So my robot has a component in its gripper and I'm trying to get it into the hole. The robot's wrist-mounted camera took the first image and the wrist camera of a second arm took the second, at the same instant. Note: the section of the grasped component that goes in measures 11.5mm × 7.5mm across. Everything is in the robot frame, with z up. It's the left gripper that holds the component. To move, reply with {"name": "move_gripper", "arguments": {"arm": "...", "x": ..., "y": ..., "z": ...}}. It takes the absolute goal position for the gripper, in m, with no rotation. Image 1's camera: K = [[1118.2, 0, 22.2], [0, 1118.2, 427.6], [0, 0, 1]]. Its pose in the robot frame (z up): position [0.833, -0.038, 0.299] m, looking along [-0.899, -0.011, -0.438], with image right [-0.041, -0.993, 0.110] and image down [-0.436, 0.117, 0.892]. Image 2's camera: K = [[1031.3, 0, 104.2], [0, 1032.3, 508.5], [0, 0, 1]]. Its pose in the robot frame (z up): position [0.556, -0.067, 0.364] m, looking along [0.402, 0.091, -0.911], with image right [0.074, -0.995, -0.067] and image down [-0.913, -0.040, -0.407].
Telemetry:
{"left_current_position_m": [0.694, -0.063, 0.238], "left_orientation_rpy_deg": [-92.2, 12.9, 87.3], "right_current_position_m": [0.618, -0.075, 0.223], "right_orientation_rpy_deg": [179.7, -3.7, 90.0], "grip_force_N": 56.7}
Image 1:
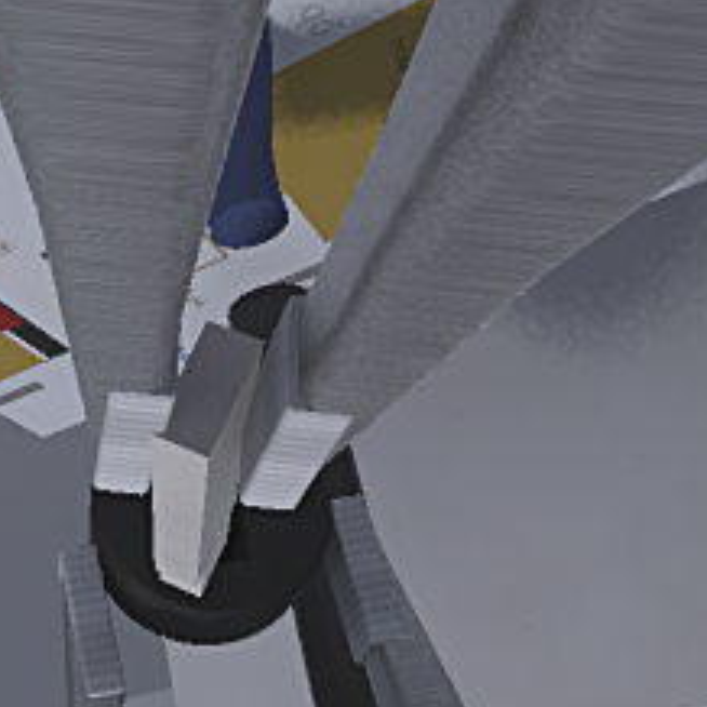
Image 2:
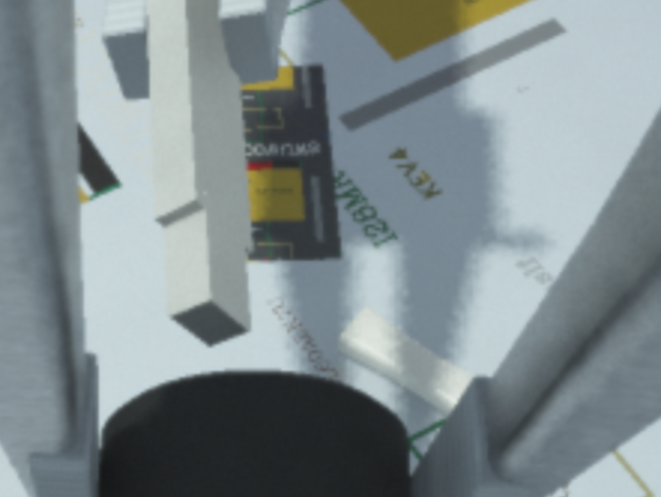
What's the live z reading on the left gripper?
0.238
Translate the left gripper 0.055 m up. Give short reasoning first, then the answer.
Now at [0.694, -0.063, 0.238]
Move by [0.000, 0.000, 0.055]
x: 0.694 + 0.000 = 0.694
y: -0.063 + 0.000 = -0.063
z: 0.238 + 0.055 = 0.293
Answer: {"name": "move_gripper", "arguments": {"arm": "left", "x": 0.694, "y": -0.063, "z": 0.293}}
